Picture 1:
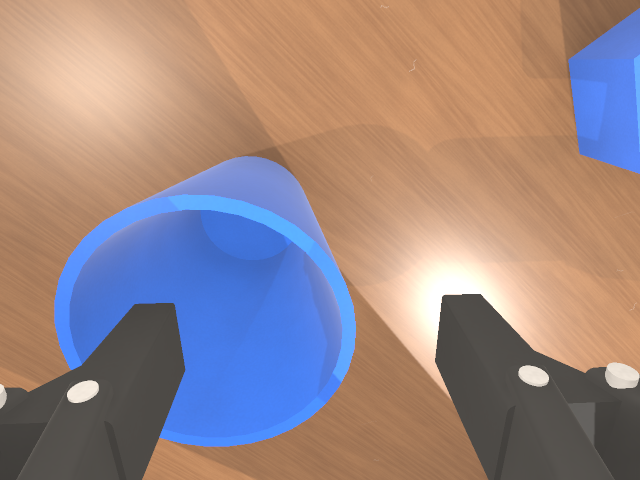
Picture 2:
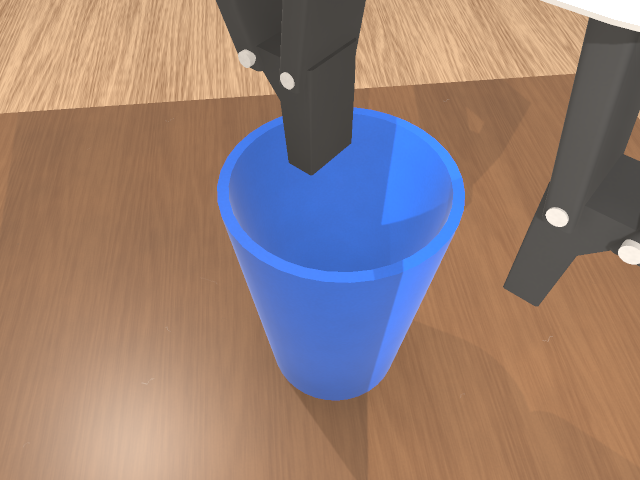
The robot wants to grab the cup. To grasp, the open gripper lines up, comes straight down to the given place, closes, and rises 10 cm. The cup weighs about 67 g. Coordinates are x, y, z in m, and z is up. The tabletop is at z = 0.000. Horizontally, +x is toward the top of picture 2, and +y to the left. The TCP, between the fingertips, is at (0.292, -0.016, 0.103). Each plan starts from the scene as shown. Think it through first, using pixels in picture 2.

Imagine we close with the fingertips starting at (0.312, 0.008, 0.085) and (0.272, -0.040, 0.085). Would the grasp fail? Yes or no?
Open fingertips: (331, 199) and (503, 301)
Their height above the table: 0.085 m
Way in: clear.
The fingers overlap it by 0.014 m from their tips.
Width at the pads: 0.006 m
Once gripped, the pads press on it about 10° from head-on.
Weight: about 67 g
Center of mass: (336, 280), 0.035 m horizontally from the middle of where it's gripped
The pads can hold that.
Answer: No

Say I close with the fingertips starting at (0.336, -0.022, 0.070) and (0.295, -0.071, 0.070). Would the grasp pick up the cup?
Open fingertips: (410, 181) and (568, 266)
Their height above the table: 0.070 m
Way in: a finger hits the cup at (405, 121).
Answer: No.

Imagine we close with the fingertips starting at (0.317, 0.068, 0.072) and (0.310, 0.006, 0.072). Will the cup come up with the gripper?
Open fingertips: (162, 215) and (338, 230)
Their height above the table: 0.072 m
Way in: clear.
The fingers overlap it by 0.027 m from their tips.
Width at the pads: 0.009 m
Once gripped, the pads press on it about 10° from head-on.
Weight: about 67 g
Center of mass: (336, 280), 0.034 m horizontally from the middle of where it's gripped
The pads can hold that.
Answer: Yes

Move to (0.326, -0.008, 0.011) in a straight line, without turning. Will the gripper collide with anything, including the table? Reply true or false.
Path of the gripper's tip: (419, 206) to (365, 291)
Height above the table: 0.103 m to 0.011 m
After 0.028 m, a finger hits the cup at (311, 115).
Answer: true

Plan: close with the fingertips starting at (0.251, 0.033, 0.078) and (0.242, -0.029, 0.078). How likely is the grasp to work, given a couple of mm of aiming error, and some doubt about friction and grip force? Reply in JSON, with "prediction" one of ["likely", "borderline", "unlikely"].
Open fingertips: (243, 377) and (478, 409)
Their height above the table: 0.078 m
Way in: clear.
Between the pads: nothing. They close 0.010 m to the side of it.
Answer: {"prediction": "unlikely"}
